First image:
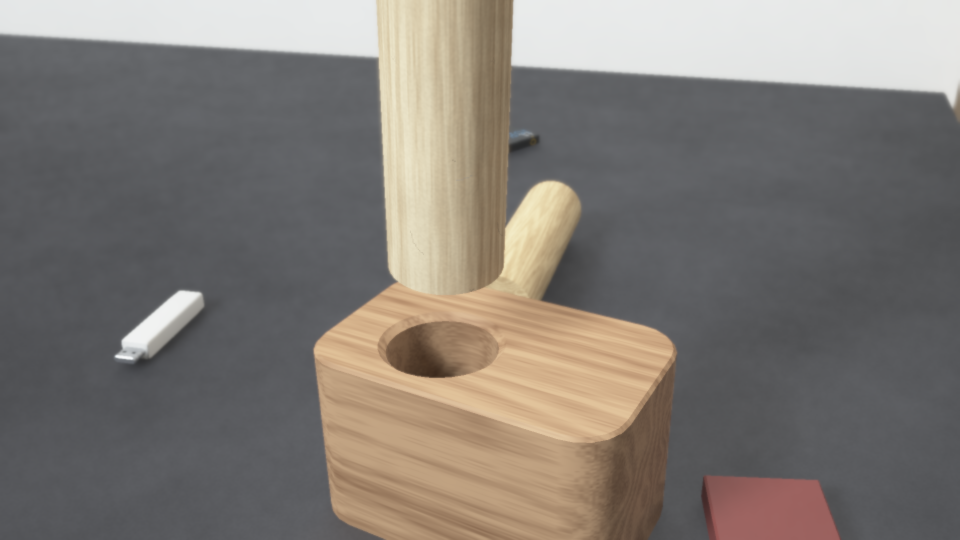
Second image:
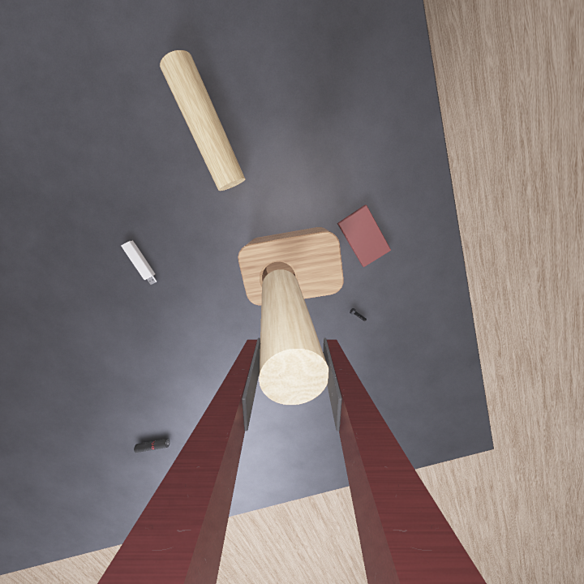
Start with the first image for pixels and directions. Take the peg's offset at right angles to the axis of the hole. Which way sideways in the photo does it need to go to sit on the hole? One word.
left
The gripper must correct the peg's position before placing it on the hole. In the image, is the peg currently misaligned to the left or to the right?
To the right
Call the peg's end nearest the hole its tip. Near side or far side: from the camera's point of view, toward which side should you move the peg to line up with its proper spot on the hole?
Far side
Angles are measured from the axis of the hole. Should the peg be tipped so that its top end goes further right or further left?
left
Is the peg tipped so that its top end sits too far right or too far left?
right
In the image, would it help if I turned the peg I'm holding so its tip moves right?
Yes
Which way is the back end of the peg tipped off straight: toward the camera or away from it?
The back end is tipped toward the camera.
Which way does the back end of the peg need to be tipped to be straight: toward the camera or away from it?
The back end needs to be tipped away from the camera.
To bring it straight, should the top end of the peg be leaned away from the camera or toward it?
Lean it 6.7 degrees away from the camera.
